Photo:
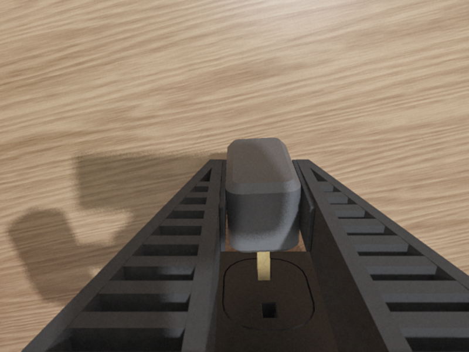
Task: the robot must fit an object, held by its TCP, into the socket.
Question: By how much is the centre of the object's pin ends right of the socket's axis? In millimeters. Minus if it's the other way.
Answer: -2.4
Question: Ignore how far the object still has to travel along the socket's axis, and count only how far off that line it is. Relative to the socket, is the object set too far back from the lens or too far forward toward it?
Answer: Too far back from the lens, 1.7 mm.
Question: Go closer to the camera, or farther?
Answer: Closer.
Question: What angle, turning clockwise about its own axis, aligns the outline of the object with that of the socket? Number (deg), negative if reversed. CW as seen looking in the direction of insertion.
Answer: 0
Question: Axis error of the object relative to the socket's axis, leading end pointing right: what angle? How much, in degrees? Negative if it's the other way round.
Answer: 2
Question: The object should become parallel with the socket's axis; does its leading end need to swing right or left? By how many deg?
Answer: 2 degrees left
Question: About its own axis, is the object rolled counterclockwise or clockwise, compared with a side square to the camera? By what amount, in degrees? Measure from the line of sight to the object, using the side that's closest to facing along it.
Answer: 3 degrees counterclockwise
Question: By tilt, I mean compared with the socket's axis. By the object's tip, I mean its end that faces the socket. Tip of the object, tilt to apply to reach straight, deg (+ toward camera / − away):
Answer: 3°
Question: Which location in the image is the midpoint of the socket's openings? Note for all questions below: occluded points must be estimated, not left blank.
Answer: [266, 289]
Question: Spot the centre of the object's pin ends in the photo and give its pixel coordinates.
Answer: [261, 255]
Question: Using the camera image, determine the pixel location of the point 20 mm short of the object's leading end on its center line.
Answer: [260, 208]
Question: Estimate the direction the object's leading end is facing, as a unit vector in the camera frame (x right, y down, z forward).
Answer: [0.05, 0.91, 0.41]
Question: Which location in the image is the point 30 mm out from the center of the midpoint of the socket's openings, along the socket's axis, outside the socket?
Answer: [269, 219]
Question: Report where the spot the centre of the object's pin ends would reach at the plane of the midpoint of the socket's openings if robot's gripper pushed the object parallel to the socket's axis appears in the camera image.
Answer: [260, 286]
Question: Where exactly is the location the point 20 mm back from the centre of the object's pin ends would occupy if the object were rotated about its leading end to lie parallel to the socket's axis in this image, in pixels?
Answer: [262, 207]
